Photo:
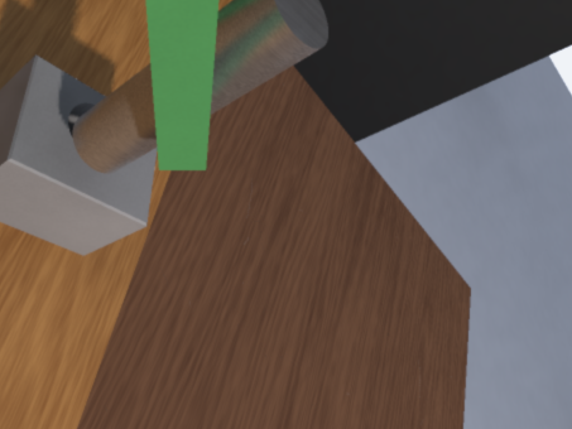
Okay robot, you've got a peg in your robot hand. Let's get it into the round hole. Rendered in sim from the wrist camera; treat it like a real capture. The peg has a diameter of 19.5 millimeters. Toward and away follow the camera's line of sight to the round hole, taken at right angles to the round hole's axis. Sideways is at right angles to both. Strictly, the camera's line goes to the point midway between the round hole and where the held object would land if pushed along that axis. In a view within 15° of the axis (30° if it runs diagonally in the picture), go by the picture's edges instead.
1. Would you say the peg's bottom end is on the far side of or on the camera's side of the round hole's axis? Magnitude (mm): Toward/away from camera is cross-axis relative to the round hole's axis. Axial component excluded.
camera's side, 13.0 mm
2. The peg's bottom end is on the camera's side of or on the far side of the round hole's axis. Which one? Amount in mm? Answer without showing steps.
camera's side, 13.0 mm
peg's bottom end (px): (100, 143)
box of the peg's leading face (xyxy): [72, 113, 126, 173]
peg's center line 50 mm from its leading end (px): (217, 63)
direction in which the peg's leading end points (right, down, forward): [-0.66, 0.29, 0.69]
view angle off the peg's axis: 43°
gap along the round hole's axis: 12.8 mm
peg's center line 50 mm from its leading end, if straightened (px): (217, 63)
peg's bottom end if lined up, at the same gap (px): (117, 114)
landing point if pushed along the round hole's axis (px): (77, 158)
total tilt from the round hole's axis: 0°
